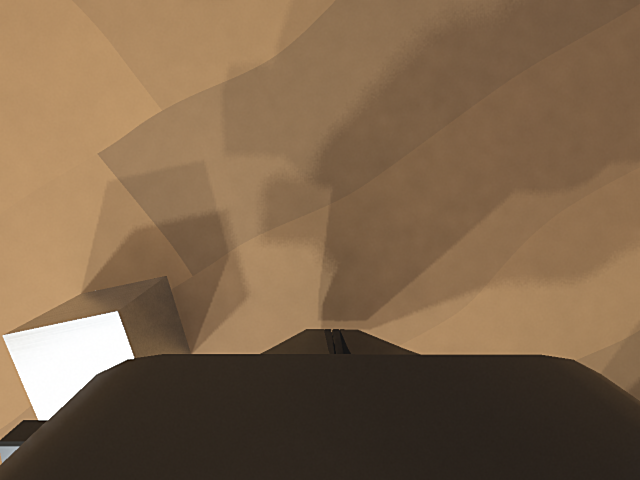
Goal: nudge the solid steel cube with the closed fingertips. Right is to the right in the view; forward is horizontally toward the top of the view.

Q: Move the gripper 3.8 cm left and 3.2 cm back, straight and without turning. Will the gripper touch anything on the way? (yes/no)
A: no
